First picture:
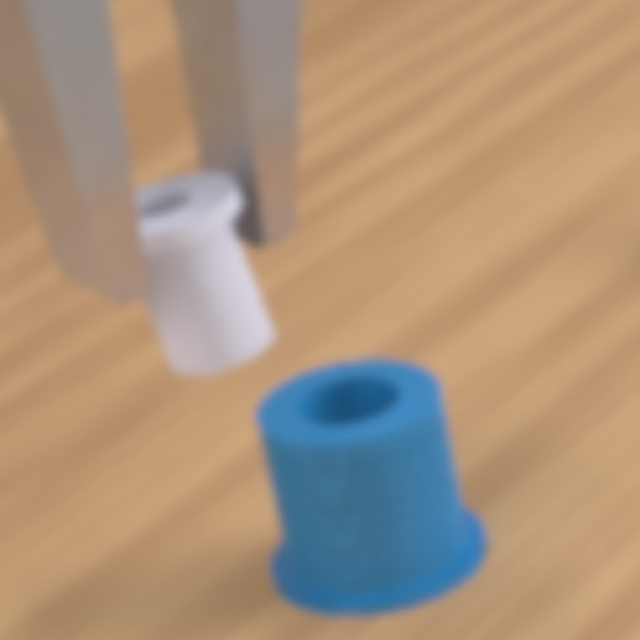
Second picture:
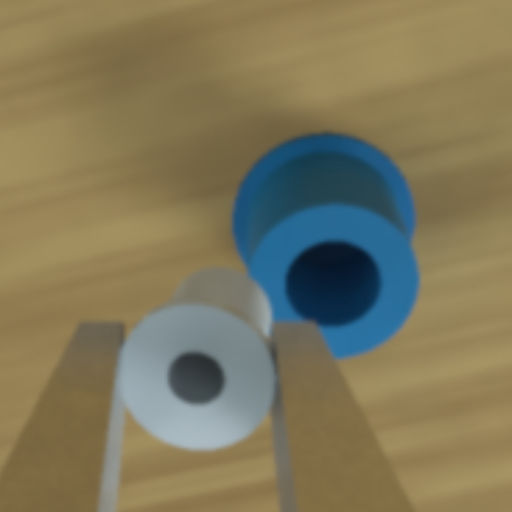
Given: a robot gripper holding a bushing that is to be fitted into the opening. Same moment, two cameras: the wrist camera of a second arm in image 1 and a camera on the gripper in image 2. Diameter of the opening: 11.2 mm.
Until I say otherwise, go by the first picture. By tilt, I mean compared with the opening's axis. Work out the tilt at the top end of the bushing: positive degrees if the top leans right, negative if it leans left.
-8.6°

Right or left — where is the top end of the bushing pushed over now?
It is pushed over to the left.

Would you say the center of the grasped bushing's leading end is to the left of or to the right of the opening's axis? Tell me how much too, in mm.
Left, 12 mm

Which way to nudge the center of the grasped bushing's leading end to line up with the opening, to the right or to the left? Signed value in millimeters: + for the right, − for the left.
12

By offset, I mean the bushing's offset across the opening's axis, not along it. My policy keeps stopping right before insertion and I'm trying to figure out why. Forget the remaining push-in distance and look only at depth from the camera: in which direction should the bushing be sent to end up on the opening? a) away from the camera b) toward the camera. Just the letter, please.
a

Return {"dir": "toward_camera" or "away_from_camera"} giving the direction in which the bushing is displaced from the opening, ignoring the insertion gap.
{"dir": "toward_camera"}

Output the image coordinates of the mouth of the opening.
(348, 401)

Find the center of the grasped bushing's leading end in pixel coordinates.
(222, 348)

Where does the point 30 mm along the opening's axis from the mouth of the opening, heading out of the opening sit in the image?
(297, 145)

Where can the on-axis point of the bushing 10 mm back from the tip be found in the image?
(188, 264)

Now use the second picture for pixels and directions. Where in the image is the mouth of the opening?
(333, 284)

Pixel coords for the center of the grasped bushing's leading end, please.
(220, 315)

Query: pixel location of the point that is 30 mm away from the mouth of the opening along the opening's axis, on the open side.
(354, 424)

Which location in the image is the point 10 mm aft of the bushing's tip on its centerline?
(206, 351)

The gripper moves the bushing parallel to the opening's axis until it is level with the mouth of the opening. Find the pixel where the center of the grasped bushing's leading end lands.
(222, 270)

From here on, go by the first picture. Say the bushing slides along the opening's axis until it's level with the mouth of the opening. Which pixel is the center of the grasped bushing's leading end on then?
(244, 444)

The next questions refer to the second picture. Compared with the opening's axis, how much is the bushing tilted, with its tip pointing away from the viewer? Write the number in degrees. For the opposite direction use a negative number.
6.6
